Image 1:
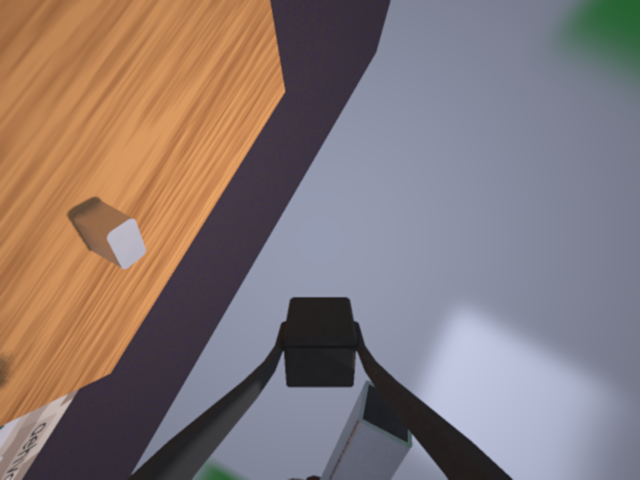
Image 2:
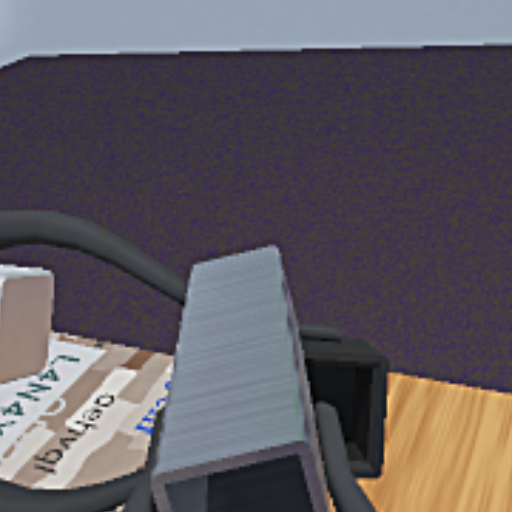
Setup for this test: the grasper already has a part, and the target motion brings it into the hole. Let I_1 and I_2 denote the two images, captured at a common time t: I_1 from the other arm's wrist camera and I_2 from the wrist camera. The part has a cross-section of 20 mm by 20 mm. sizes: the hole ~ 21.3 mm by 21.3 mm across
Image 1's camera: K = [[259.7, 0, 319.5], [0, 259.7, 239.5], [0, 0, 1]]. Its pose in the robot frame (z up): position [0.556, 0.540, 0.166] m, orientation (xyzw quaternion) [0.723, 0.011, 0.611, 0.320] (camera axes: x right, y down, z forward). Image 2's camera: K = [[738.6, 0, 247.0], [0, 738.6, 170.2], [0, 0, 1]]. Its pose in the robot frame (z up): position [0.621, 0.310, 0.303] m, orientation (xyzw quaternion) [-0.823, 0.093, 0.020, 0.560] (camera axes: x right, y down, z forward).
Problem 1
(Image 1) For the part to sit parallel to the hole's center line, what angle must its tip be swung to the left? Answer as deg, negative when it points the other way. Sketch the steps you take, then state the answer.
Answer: Tip at [386, 410]
30 mm back along its center line: [361, 457]
If it were straight, that would be at [379, 456]
The difference has a component of 18.9 px to the left
At about 2.41 px/mm, that's 18.9 / 2.41 = 7.8 mm
Its back end leans asin(7.8 / 30) = 15° that way, so its tip points to the right
So: 15

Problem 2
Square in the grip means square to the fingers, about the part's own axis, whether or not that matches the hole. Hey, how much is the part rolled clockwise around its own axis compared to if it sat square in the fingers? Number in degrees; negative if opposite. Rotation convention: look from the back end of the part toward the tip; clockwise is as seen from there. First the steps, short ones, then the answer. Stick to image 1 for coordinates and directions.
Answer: Across its tip, its midline runs from [362, 398] to [411, 423]
Square in the fingers, that would run from [361, 403] to [411, 417]
So it's rolled about 13° anticlockwise
So: -13

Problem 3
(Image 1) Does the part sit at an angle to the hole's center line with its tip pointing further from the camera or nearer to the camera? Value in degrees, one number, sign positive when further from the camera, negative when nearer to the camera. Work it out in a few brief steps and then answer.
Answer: Tip at [386, 410]
30 mm back along its center line: [361, 457]
If it were straight, that would be at [379, 456]
The difference has a component of 5.9 px nearer to the camera
At about 2.66 px/mm, that's 5.9 / 2.66 = 2.2 mm
Its back end leans asin(2.2 / 30) = 4° that way, so its tip points further from the camera
So: 4

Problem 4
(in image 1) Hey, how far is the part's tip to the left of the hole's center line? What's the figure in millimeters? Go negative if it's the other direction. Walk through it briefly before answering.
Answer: Tip at [386, 410], hole at [320, 359]
Gap along the axis ≈ 3.9 mm
Pushed straight in, it lands at [387, 403]
Its miss has a component of 69.9 px to the right
Scale that way ≈ 2.43 px/mm
Offset = 69.9 / 2.43 = 28.8 mm
So: -28.8

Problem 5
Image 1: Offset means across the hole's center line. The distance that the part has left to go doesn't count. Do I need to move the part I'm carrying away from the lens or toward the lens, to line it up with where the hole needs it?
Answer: I need to move it away from the lens.

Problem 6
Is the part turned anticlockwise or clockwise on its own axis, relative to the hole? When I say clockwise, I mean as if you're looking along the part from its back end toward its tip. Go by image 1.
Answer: anticlockwise
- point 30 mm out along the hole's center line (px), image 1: [320, 404]
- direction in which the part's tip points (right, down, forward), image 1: [0.27, -0.90, -0.35]
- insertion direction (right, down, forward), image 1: [0.00, -0.92, -0.39]
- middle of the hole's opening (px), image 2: [325, 414]
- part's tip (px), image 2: [244, 296]
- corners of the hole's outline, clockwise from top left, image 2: [282, 363], [374, 369], [368, 464], [276, 458]
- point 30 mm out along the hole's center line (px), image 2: [352, 456]
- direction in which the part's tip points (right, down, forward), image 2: [-0.01, -0.20, 0.98]
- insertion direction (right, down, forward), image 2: [-0.06, 0.06, 1.00]
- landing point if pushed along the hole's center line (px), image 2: [243, 294]

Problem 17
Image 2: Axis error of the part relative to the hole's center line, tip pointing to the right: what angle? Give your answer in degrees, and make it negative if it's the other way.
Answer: 3
